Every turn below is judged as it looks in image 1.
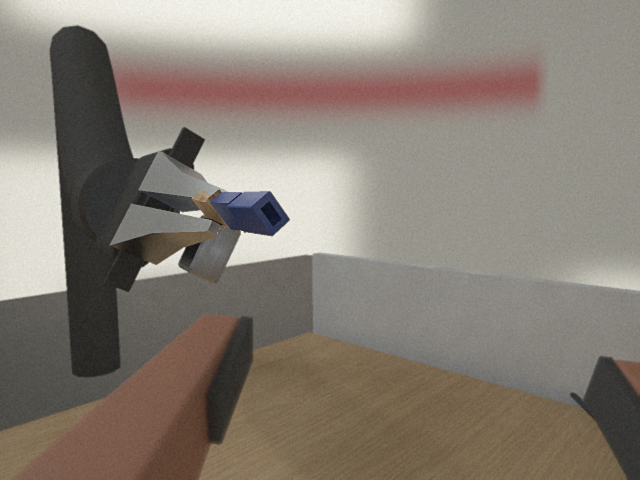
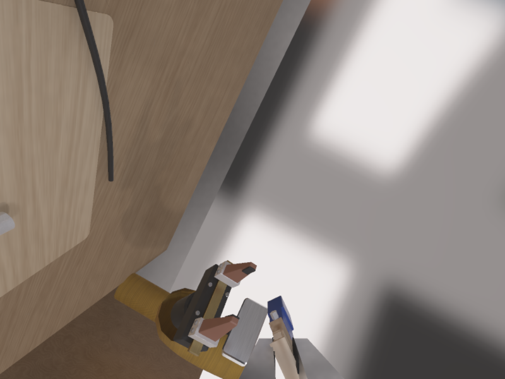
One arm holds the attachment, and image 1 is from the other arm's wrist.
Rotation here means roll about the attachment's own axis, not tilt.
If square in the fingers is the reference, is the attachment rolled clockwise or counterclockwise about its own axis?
Clockwise
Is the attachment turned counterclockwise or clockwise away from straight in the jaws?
Clockwise
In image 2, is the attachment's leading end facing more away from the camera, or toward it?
Away
